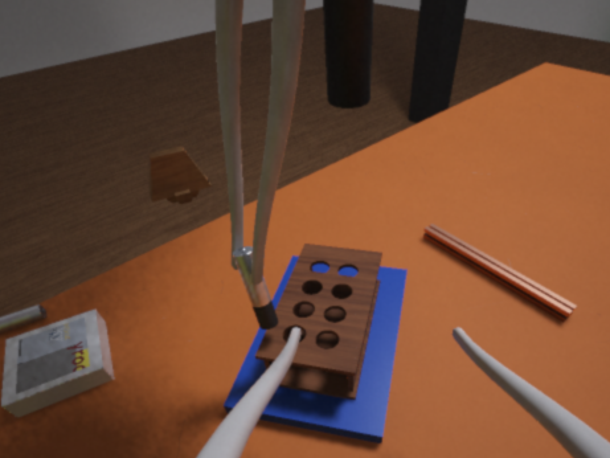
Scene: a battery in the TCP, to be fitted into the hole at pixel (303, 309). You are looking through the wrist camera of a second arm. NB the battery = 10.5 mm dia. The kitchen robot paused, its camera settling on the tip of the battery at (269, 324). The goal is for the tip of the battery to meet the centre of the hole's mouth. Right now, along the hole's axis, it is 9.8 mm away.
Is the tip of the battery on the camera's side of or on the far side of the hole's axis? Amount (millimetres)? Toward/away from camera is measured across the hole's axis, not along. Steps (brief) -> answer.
Bottom at (269, 324), hole at (303, 309)
Gap along the axis ≈ 9.8 mm
Pushed straight in, it lands at (272, 335)
Its miss has a component of 19.5 px towards the camera
Scale that way ≈ 1.31 px/mm
Offset = 19.5 / 1.31 = 14.9 mm
=> Camera's side, 14.9 mm

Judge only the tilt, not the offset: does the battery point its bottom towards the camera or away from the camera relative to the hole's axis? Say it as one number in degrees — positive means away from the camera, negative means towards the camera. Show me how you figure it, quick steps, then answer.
If it were straight, the battery would be seen about 41° from end-on
It's seen about 58° from end-on
Its top leans 58 - 41 = 17° away from the camera, so its bottom points towards the camera
=> -17

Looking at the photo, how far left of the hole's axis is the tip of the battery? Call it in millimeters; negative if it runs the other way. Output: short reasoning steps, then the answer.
Bottom at (269, 324), hole at (303, 309)
Gap along the axis ≈ 9.8 mm
Pushed straight in, it lands at (272, 335)
Its miss has a component of 35.9 px left
Scale that way ≈ 1.75 px/mm
Offset = 35.9 / 1.75 = 20.5 mm
=> 20.5

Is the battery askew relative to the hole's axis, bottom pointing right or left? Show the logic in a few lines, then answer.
Bottom at (269, 324)
30 mm back along its center line: (252, 276)
If it were straight, that would be at (258, 284)
The difference has a component of 5.9 px left
At about 2.09 px/mm, that's 5.9 / 2.09 = 2.8 mm
Its top leans asin(2.8 / 30) = 5° that way, so its bottom points right
=> Right

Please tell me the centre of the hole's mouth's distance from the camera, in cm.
22.3 cm
